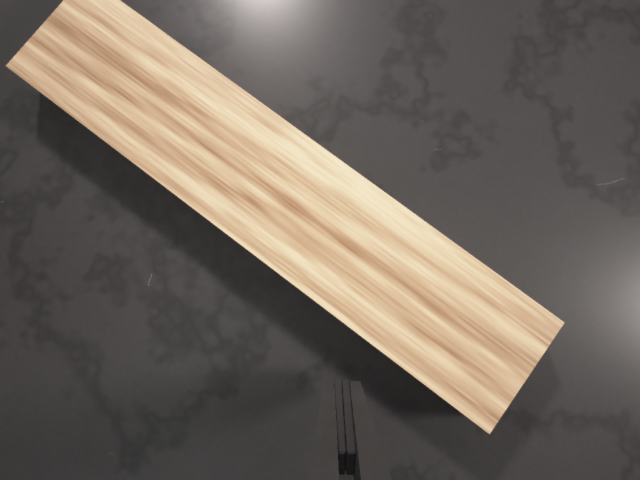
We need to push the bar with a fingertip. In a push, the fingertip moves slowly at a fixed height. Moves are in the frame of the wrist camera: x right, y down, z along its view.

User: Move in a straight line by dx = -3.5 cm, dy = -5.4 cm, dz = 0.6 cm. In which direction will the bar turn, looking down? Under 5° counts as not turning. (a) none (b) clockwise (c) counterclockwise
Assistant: a

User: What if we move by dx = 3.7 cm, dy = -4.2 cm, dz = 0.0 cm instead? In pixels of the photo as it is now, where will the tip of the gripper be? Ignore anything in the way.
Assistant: (454, 262)
